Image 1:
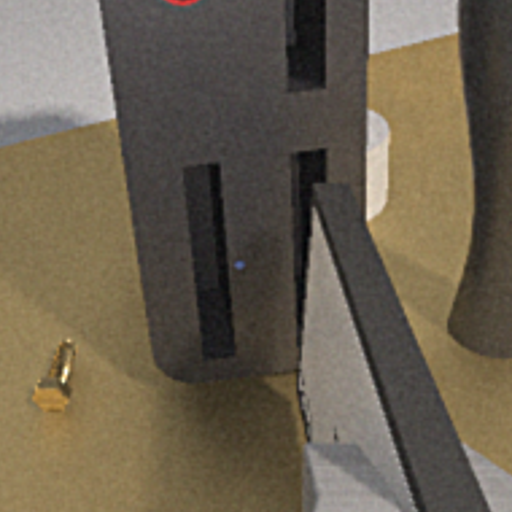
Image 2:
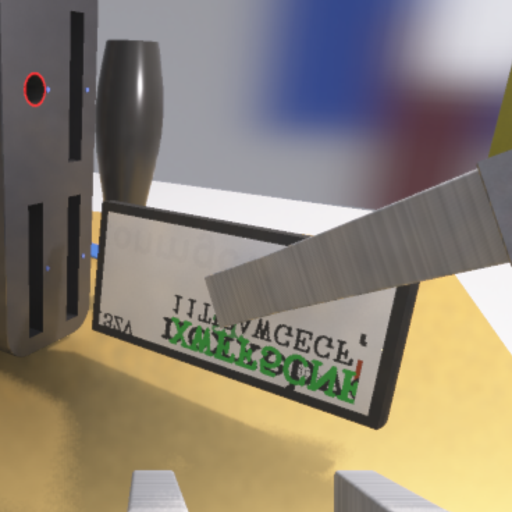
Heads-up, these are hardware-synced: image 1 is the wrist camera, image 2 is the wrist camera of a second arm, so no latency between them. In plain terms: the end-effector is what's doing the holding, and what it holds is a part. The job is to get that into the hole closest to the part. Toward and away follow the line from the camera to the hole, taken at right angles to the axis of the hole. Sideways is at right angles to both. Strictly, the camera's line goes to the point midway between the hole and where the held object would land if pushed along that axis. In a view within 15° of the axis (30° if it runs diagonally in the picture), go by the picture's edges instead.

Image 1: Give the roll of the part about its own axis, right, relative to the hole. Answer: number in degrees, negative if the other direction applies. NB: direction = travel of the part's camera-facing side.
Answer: 6
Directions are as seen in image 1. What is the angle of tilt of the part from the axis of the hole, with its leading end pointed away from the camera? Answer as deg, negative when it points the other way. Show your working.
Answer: If it were straight, the part would be seen about 38° from end-on
It's seen about 35° from end-on
Its tail end leans 38 - 35 = 3° toward the camera, so its leading end points away from the camera
Answer: 3
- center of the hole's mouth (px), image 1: (310, 254)
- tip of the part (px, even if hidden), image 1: (319, 290)
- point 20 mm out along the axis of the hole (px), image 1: (331, 299)
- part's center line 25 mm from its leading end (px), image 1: (339, 357)
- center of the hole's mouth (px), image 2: (73, 259)
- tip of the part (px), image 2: (100, 265)
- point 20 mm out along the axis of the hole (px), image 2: (108, 268)
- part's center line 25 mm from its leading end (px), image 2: (146, 277)
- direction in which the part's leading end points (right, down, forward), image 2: [-0.77, -0.24, 0.59]
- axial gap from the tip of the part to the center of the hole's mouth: 16.9 mm
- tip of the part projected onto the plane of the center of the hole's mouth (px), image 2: (70, 258)
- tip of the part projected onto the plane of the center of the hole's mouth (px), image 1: (303, 252)
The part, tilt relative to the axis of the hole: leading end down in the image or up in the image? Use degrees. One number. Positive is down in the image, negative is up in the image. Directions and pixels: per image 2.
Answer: -1
